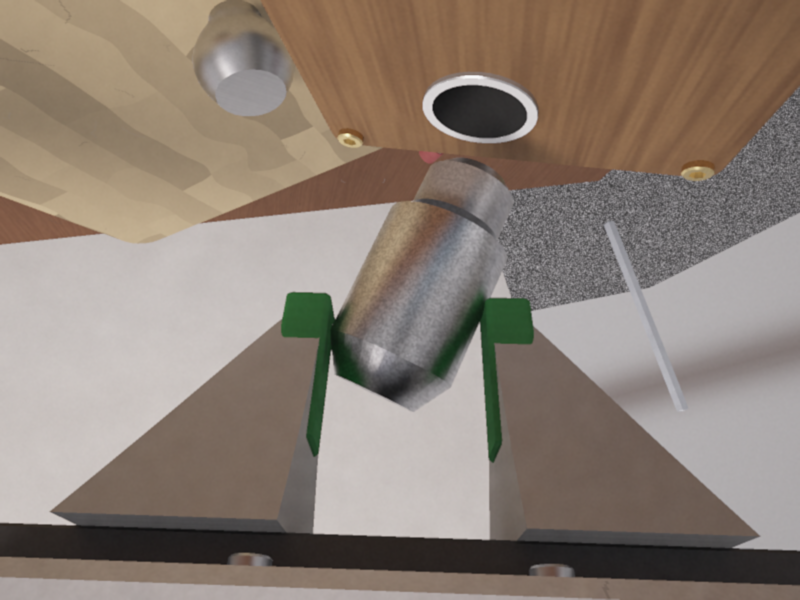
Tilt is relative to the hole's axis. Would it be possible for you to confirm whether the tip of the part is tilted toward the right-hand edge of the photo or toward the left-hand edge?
It is tilted toward the right-hand edge.
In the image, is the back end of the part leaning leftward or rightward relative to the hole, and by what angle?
Leftward, 14°
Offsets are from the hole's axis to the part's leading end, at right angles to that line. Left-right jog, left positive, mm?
2 mm
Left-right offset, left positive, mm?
-2 mm
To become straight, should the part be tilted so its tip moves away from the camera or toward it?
It should be tilted so its tip moves toward the camera.
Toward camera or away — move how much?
4 mm toward the camera.
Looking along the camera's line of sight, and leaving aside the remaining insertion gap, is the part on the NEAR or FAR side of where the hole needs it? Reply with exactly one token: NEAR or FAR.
FAR
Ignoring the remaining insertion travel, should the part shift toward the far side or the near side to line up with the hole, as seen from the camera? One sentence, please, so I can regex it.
It should shift toward the near side.
